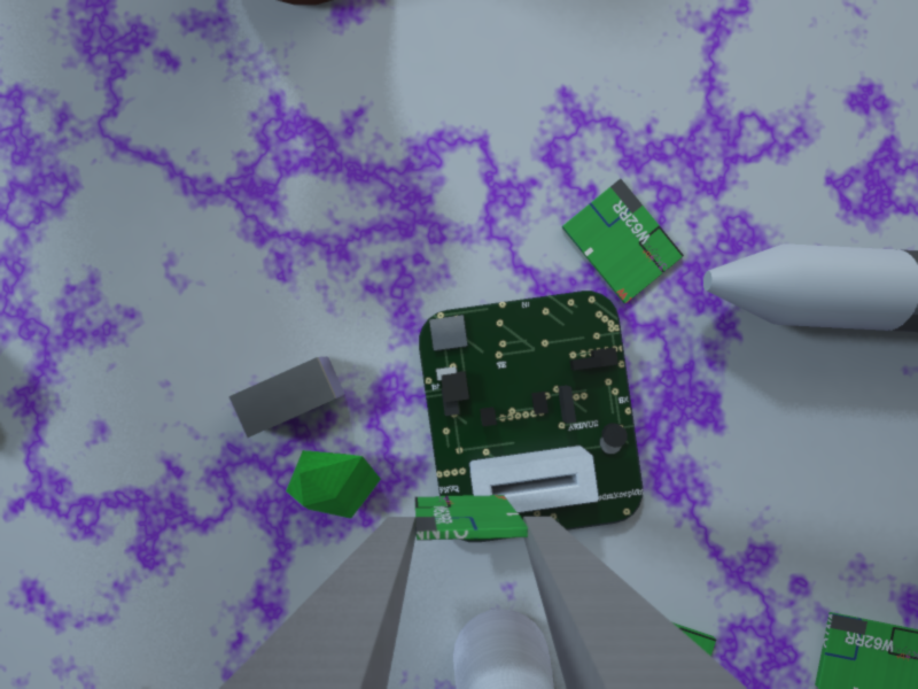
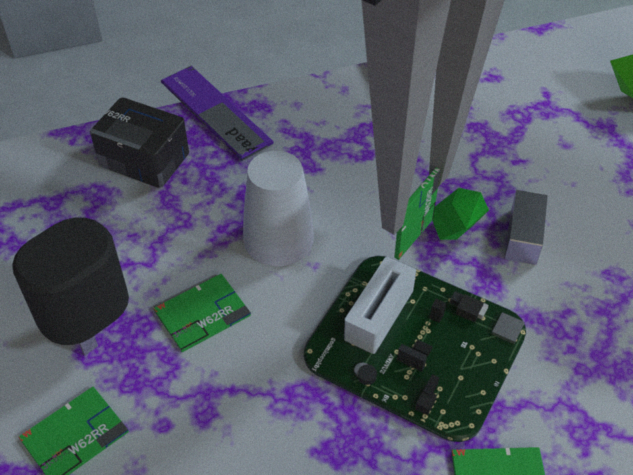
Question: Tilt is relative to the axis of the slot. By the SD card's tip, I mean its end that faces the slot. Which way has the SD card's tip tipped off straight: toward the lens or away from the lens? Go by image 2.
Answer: Away from the lens, by 5°.
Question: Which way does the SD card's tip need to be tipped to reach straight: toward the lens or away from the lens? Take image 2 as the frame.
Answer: Toward the lens, by 5°.
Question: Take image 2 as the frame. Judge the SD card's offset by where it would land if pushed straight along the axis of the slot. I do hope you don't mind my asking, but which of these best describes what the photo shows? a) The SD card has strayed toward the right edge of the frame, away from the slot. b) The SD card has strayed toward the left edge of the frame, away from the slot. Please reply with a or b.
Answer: a
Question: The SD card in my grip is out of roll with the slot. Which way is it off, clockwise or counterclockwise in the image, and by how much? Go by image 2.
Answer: Clockwise, by 8°.
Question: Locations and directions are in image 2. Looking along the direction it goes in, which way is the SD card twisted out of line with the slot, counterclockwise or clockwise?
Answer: It's twisted 8° clockwise out of line.
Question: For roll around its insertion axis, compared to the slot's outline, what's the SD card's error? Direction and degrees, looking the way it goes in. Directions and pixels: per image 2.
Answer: Clockwise 8°
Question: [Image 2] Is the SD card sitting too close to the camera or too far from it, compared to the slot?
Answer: Too far
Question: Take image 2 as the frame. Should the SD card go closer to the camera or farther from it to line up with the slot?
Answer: Closer
